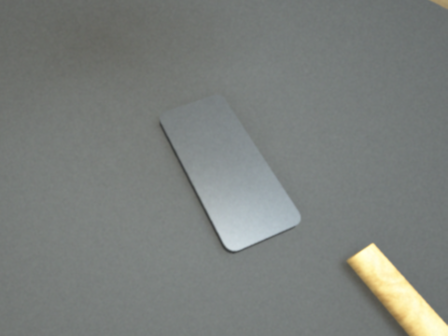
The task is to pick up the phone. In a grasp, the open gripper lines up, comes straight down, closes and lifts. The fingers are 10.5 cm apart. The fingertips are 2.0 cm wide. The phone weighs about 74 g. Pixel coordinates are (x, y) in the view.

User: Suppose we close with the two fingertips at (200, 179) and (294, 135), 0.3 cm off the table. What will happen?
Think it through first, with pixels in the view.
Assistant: Way in: a finger hits the phone at (194, 168).
Answer: A finger hits the phone on the way in.
